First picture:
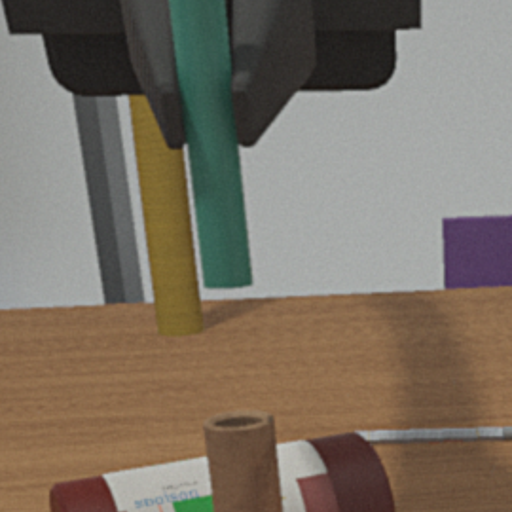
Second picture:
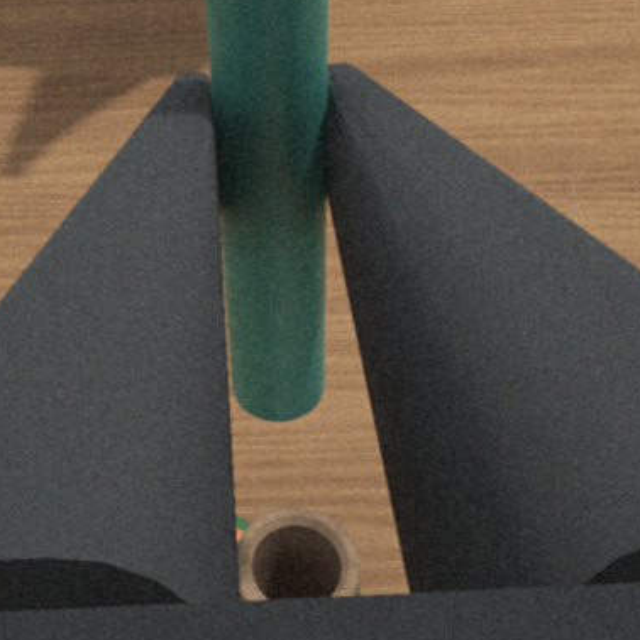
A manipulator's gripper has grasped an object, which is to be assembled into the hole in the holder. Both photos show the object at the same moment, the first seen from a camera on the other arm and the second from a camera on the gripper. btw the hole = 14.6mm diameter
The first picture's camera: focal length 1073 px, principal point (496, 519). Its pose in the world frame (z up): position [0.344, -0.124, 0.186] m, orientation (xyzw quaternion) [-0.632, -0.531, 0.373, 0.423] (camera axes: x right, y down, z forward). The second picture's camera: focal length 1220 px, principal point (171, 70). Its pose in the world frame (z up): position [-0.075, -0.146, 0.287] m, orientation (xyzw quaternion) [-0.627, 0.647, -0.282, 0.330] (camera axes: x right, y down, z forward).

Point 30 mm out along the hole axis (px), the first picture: (226, 317)
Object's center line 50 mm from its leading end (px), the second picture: (270, 125)
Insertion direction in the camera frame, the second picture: [0.07, 0.78, 0.62]
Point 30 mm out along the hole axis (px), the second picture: (294, 455)
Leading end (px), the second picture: (277, 382)
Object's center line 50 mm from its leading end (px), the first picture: (206, 90)
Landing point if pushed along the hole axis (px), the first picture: (244, 424)

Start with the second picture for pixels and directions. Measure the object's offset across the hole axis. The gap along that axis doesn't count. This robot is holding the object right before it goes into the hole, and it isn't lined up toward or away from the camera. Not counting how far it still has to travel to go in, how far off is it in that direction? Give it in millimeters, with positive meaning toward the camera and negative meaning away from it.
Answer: -6 mm

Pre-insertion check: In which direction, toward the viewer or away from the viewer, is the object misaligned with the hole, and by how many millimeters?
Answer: Away from the viewer, 6 mm
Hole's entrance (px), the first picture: (238, 419)
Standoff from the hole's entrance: 4.0 cm

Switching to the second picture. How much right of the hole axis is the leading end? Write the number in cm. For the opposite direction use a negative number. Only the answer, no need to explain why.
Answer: -0.2

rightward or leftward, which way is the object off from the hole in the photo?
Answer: leftward
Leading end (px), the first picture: (228, 285)
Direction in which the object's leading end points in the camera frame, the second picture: [0.07, 0.78, 0.62]
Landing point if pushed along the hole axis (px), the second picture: (282, 531)
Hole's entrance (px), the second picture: (296, 562)
